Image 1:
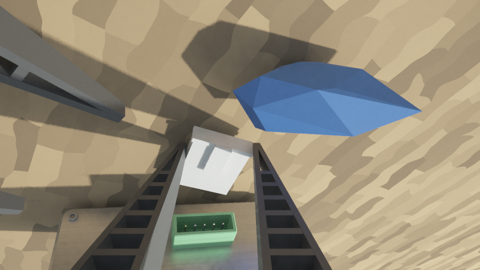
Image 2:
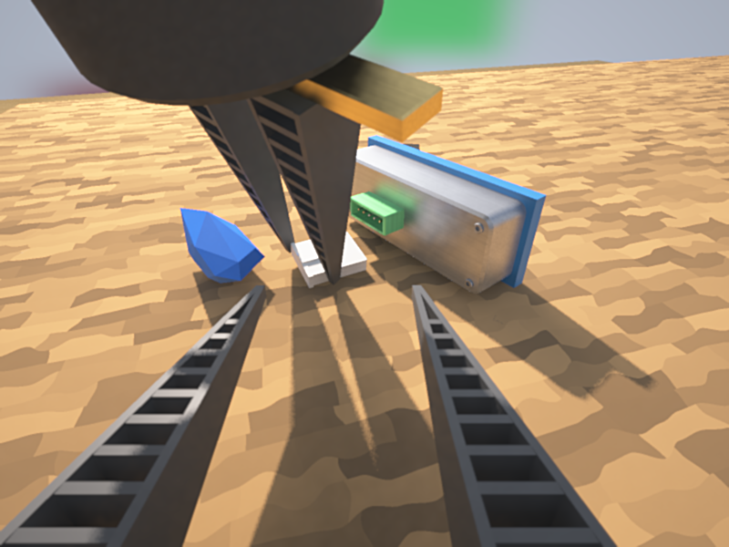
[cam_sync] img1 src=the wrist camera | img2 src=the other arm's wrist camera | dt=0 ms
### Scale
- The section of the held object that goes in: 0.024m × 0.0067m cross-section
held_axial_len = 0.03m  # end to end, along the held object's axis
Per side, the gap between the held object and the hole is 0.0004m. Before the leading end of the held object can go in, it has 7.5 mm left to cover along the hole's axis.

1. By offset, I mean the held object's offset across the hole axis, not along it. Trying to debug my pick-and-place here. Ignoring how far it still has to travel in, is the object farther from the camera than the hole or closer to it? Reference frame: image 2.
Farther
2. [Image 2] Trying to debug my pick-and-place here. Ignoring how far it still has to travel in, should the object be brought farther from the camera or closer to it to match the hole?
Closer
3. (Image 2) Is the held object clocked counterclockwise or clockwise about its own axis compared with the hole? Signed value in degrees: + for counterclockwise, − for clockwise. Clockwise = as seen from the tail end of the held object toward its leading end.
-9
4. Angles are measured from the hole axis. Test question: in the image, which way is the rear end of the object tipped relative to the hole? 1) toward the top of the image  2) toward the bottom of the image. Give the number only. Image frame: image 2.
1
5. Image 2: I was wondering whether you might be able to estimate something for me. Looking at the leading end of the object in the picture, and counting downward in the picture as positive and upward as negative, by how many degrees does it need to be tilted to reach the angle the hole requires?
-6°
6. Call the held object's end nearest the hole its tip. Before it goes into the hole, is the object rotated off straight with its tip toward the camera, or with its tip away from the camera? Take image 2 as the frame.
It's rotated with its tip toward the camera.
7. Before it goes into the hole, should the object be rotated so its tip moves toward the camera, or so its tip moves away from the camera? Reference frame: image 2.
It should be rotated so its tip moves away from the camera.
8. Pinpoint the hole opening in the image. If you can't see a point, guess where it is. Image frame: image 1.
[205, 223]
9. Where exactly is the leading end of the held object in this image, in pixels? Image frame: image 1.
[201, 183]
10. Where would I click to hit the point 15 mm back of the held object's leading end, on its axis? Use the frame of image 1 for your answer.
[212, 163]
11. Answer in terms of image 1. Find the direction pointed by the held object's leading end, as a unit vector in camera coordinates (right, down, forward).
[-0.38, 0.69, 0.62]
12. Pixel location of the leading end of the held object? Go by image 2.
[356, 249]
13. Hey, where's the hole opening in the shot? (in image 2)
[366, 216]
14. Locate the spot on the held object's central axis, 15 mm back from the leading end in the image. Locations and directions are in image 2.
[328, 257]
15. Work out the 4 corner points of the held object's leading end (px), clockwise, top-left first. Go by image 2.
[346, 230], [367, 259], [366, 269], [346, 240]
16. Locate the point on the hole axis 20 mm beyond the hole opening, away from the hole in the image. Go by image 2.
[332, 228]
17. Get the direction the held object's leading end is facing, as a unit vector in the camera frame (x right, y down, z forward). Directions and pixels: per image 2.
[0.89, -0.27, 0.36]
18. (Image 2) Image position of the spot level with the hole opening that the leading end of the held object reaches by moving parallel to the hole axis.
[368, 244]
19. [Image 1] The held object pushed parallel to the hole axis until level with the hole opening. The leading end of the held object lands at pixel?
[199, 193]
